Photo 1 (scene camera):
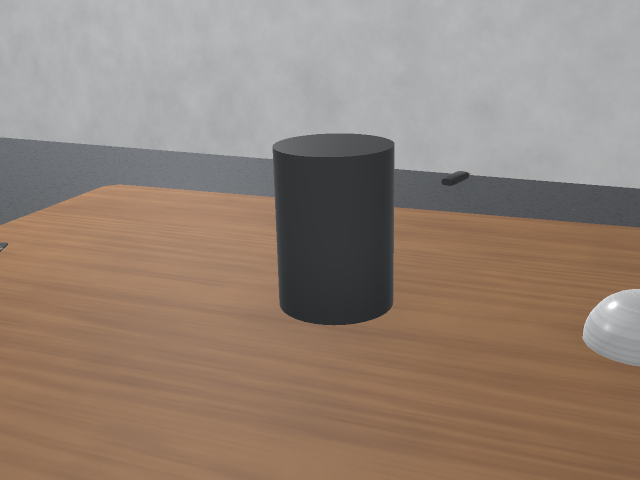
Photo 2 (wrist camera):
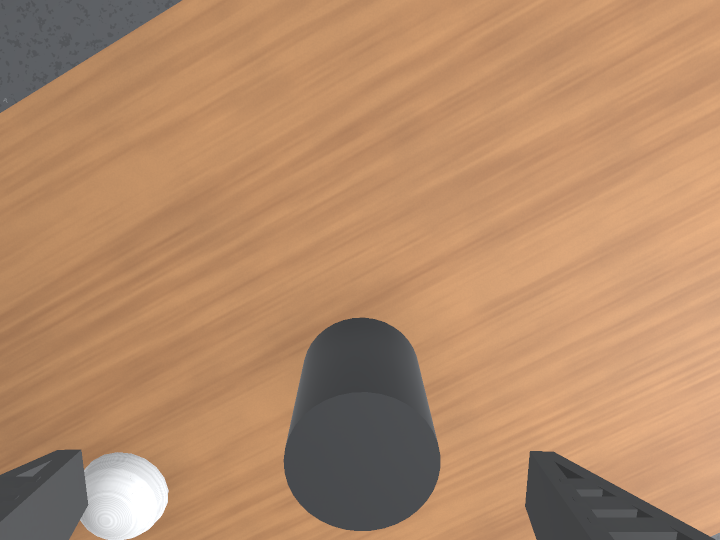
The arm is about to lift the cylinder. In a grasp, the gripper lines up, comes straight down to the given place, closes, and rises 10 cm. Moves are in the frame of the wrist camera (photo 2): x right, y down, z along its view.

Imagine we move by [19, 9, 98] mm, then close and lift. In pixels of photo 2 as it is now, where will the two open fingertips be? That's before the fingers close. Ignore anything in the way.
[258, 410] and [504, 411]

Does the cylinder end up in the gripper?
No.

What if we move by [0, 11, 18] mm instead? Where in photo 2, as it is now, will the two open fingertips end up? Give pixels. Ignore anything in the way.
[123, 497] and [507, 498]
